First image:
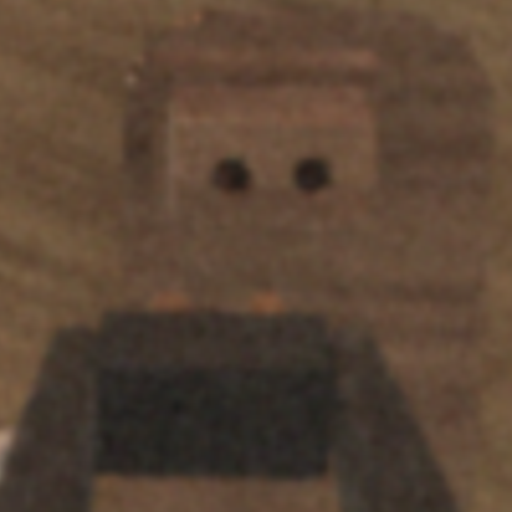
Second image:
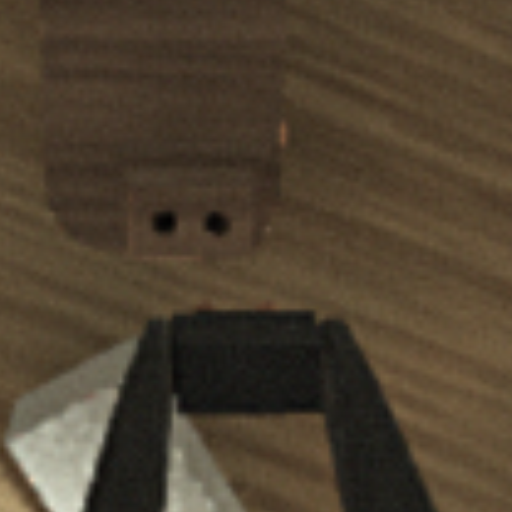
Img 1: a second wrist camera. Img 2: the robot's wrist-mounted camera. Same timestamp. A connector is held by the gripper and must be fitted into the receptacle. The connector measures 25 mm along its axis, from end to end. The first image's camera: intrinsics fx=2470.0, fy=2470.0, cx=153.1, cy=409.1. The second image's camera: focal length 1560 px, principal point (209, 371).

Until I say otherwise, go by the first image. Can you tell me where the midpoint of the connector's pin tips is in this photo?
(218, 310)
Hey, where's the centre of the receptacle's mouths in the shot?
(272, 176)
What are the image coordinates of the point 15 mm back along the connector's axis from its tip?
(213, 373)
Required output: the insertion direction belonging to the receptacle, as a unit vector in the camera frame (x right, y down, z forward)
[0.00, -0.35, 0.94]
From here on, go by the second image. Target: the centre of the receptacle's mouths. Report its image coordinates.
(190, 224)
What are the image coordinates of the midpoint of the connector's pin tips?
(236, 312)
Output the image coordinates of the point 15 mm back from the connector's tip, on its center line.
(244, 350)
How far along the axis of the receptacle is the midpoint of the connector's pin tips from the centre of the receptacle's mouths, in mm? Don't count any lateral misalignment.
43.4 mm
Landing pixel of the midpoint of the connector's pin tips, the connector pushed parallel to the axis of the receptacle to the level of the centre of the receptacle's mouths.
(231, 225)
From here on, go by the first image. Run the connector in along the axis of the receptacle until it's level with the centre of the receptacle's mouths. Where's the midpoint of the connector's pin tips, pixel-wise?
(207, 174)
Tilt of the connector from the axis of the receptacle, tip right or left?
Right
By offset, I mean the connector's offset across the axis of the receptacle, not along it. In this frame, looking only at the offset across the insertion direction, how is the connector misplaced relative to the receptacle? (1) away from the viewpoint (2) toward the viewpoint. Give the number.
2
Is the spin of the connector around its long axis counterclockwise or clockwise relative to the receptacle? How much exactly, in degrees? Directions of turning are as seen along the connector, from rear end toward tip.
0°
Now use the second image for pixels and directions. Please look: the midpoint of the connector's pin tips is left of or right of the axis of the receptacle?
Right
